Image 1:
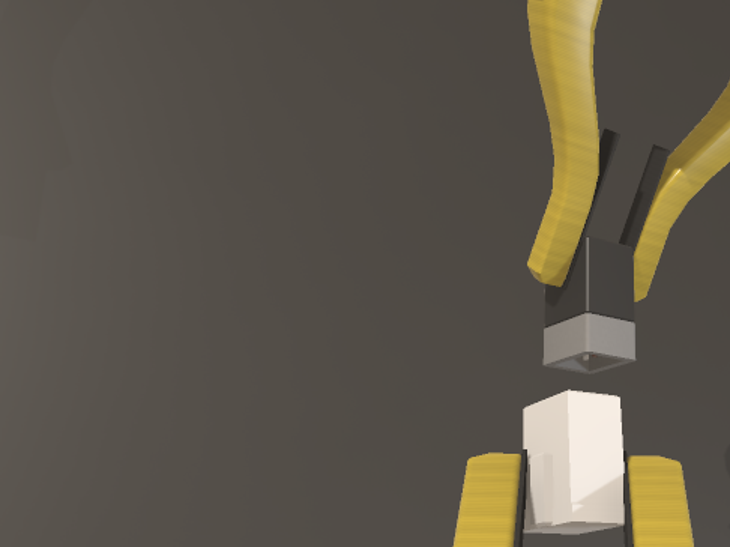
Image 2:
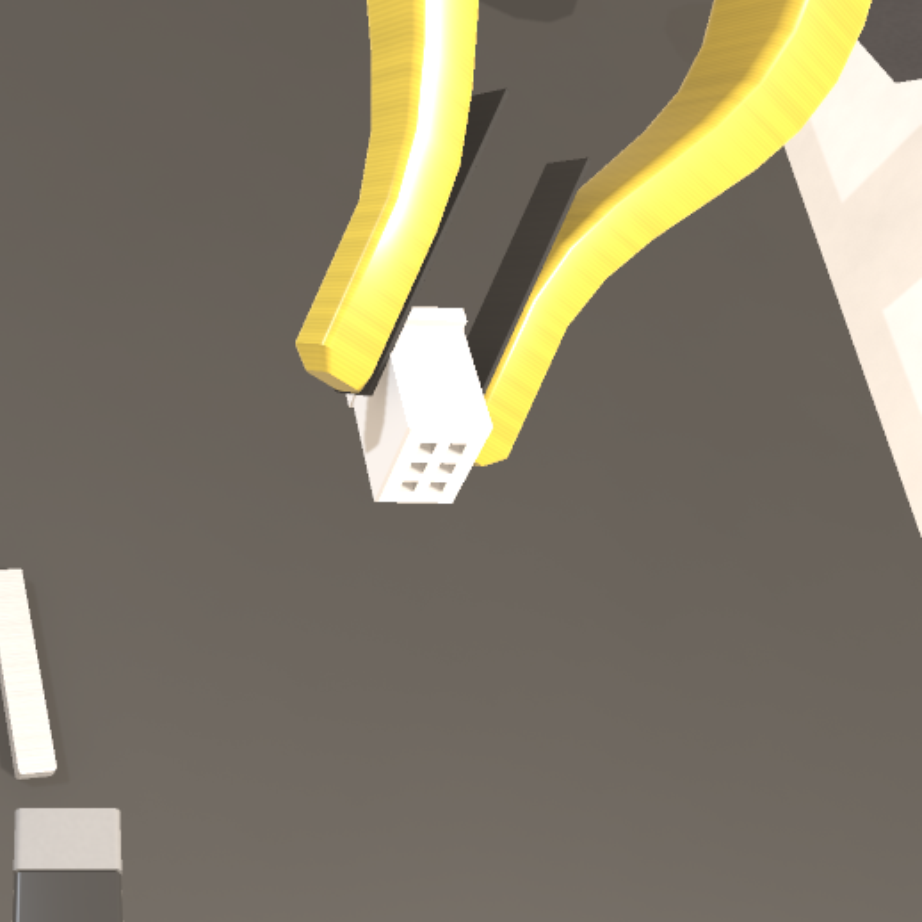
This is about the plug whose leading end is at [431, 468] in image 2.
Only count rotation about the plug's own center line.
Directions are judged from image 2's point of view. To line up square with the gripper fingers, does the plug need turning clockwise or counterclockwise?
Clockwise
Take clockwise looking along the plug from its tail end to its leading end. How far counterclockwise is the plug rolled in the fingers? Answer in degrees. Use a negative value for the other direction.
-32
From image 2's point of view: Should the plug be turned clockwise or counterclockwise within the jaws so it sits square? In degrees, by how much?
Clockwise, 32°
